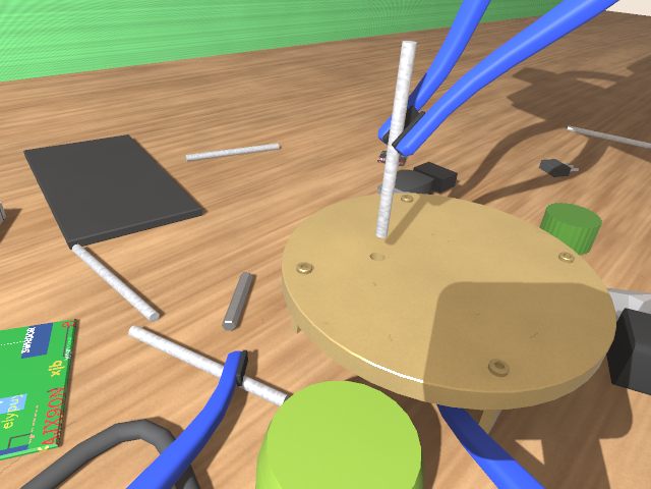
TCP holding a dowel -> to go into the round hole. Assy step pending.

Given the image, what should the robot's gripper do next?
It's lined up and straight, so push it straight in.
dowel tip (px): (381, 234)
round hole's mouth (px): (377, 256)
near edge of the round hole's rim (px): (376, 260)
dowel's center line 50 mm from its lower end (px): (401, 94)
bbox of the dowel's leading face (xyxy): [375, 231, 387, 237]
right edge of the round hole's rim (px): (384, 257)
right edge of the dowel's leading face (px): (387, 235)
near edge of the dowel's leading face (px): (380, 237)
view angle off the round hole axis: 56.6°
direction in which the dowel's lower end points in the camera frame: [-0.06, 0.84, 0.54]
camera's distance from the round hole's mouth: 17.8 cm
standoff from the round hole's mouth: 9.8 mm
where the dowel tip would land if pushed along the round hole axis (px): (378, 257)
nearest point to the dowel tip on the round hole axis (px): (380, 234)
